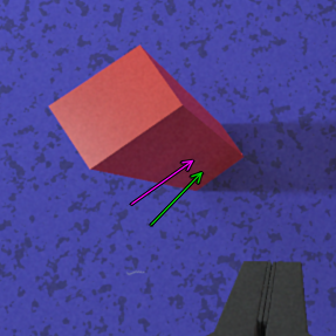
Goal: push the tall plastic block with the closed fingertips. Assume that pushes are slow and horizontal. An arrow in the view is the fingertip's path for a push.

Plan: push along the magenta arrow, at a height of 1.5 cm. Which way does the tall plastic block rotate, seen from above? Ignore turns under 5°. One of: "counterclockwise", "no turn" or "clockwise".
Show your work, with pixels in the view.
The push goes from [131, 204] to [192, 160].
In the view, it goes mostly right.
The center of mass is at [176, 139]. Projected to the push's height, it's at [202, 153].
The push's line passes through the center of mass.
Pushing right, through the center of mass, slides it with almost no turn.
Answer: no turn
